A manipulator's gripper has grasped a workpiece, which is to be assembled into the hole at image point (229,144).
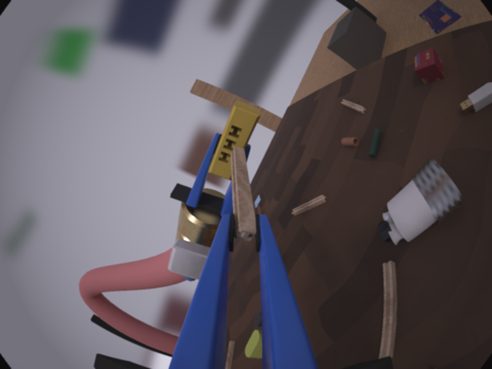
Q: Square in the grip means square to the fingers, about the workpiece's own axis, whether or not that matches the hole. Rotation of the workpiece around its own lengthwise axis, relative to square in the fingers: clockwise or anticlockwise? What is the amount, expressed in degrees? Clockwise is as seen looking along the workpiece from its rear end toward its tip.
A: clockwise, 22°
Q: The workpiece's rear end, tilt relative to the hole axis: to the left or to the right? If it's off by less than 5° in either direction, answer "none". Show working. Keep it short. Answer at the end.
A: Tip at [237, 151]
50 mm back along its center line: [241, 192]
If it were straight, that would be at [231, 183]
The difference has a component of 12.3 px to the right
At about 1.74 px/mm, that's 12.3 / 1.74 = 7.1 mm
Its rear end leans asin(7.1 / 50) = 8° that way, so its tip points to the left
=> right
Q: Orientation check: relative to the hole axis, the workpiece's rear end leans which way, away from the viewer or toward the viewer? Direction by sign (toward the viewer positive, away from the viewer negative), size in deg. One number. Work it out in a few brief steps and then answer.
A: Tip at [237, 151]
50 mm back along its center line: [241, 192]
If it were straight, that would be at [231, 183]
The difference has a component of 6.4 px away from the viewer
At about 1.46 px/mm, that's 6.4 / 1.46 = 4.4 mm
Its rear end leans asin(4.4 / 50) = 5° that way, so its tip points toward the viewer
=> -5
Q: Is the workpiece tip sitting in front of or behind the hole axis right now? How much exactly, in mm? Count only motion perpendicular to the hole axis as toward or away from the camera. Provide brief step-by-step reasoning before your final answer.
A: Tip at [237, 151], hole at [229, 144]
Gap along the axis ≈ 1.6 mm
Pushed straight in, it lands at [237, 150]
Its miss has a component of 3.4 px away from the viewer
Scale that way ≈ 1.15 px/mm
Offset = 3.4 / 1.15 = 3.0 mm
=> behind, 3.0 mm
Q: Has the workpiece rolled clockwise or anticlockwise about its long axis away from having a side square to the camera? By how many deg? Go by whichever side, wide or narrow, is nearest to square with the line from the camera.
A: clockwise, 26°
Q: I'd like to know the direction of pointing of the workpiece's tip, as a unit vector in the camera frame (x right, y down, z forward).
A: [-0.08, -0.62, 0.78]
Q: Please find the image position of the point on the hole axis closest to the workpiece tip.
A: [229, 145]
